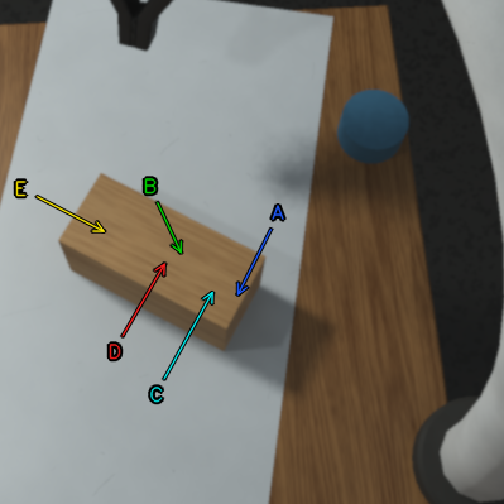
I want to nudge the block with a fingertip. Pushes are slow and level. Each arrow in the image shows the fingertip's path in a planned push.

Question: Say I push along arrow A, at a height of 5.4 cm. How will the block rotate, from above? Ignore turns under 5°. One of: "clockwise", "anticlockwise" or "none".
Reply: clockwise
